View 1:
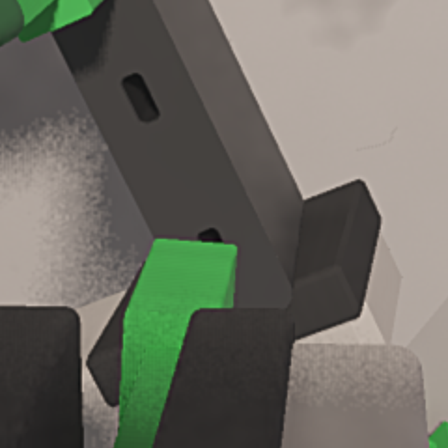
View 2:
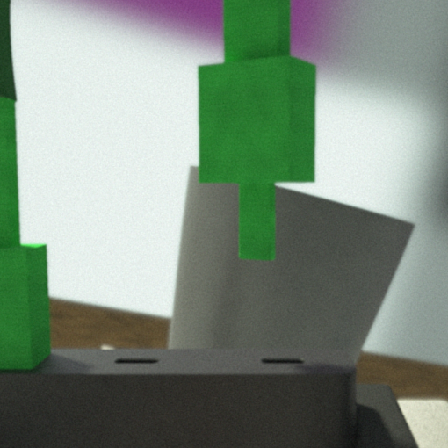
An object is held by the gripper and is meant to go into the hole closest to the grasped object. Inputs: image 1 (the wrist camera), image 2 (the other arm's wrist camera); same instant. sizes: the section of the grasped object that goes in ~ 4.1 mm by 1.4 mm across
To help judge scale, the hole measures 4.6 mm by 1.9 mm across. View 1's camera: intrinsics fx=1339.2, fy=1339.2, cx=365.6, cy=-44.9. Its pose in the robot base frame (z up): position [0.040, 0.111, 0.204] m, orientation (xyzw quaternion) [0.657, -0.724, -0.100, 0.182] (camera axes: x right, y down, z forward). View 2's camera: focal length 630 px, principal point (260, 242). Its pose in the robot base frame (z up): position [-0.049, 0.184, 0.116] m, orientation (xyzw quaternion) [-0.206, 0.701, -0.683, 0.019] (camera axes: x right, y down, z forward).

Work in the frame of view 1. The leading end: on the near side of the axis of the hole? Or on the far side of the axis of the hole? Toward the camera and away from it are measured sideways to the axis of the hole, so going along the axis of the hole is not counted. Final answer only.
near side

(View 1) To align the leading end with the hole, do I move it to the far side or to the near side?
far side

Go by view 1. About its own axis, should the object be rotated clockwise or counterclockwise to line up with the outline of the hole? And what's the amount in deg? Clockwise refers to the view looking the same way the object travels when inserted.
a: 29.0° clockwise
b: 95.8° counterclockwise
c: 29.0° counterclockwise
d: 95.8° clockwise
c

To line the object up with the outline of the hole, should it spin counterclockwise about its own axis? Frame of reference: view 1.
yes
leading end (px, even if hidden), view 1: (203, 267)
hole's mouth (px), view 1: (216, 252)
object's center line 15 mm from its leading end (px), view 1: (179, 350)
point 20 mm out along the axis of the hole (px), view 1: (188, 352)
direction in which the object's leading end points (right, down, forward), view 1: [0.00, -0.17, 0.98]
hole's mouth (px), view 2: (283, 360)
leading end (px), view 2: (257, 259)
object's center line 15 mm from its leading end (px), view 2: (256, 122)
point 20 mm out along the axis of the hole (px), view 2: (283, 179)
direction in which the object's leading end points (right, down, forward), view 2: [0.00, 1.00, 0.10]
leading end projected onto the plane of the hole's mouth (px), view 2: (257, 356)
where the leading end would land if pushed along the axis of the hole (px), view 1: (217, 219)
